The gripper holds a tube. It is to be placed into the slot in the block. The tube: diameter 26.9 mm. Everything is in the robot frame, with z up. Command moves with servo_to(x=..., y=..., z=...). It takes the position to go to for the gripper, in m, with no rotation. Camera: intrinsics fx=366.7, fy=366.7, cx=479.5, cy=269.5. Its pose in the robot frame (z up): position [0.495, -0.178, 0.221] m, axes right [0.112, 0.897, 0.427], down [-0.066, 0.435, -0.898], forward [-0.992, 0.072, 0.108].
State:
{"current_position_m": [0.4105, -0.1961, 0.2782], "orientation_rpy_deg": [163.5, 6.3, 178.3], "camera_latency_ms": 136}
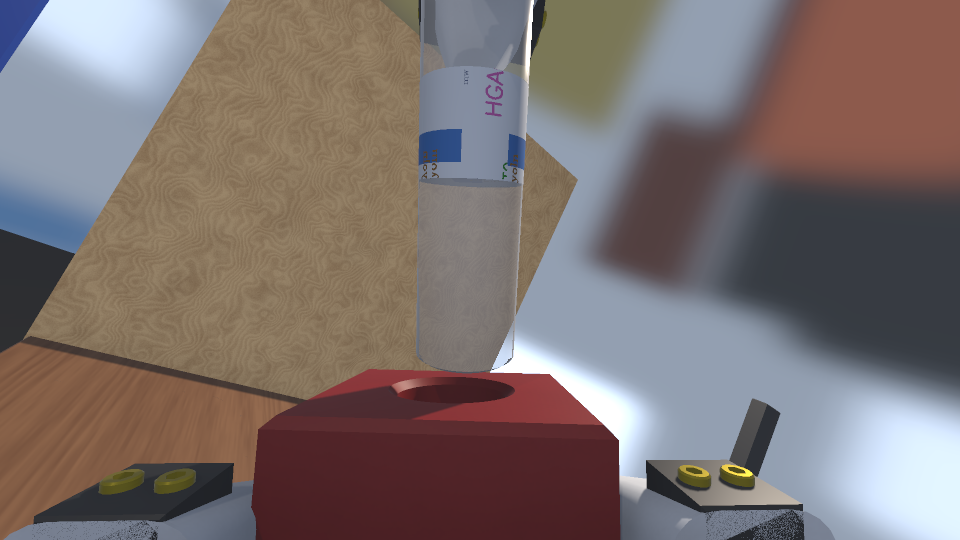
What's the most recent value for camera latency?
136 ms
